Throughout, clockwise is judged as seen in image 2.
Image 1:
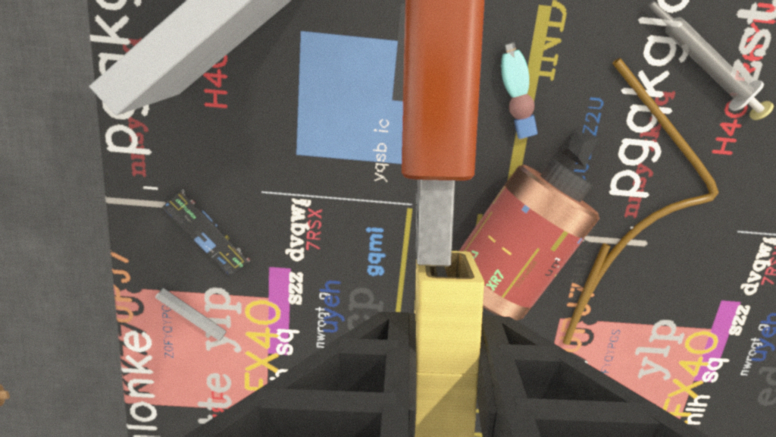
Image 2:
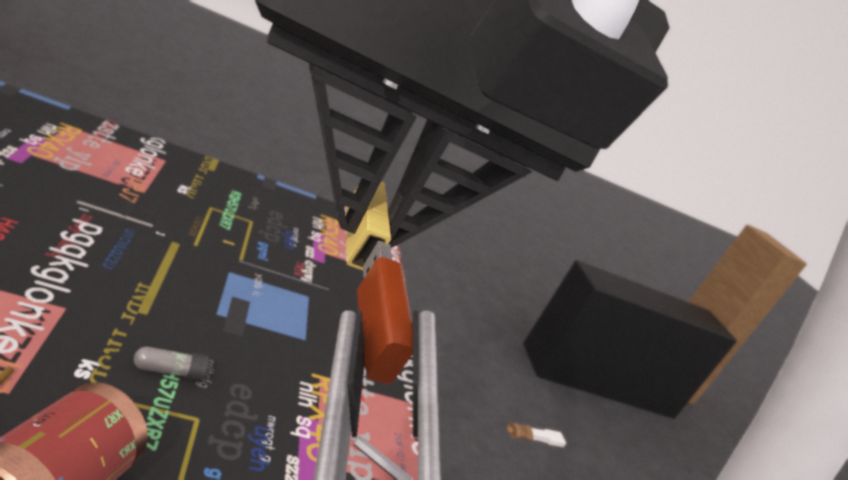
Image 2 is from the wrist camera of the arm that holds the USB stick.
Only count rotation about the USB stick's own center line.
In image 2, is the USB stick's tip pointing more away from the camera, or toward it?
away

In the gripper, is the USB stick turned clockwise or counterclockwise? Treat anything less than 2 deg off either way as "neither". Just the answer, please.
clockwise
